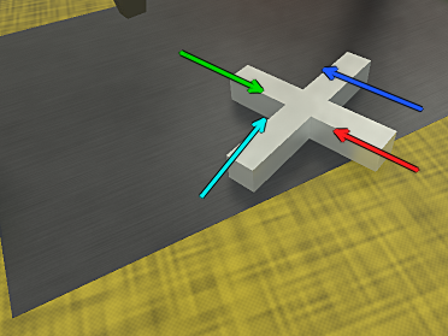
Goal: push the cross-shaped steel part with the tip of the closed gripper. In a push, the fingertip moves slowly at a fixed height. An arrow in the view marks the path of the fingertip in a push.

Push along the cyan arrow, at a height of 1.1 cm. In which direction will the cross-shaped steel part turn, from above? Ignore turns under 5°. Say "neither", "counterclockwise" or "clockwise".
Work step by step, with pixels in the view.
The push goes from (201, 196) to (263, 120).
In the view, it goes mostly up.
The center of mass is at (306, 113).
The push's line passes left of the center of mass.
Pushing up, left of the center of mass, turns it clockwise.
Answer: clockwise
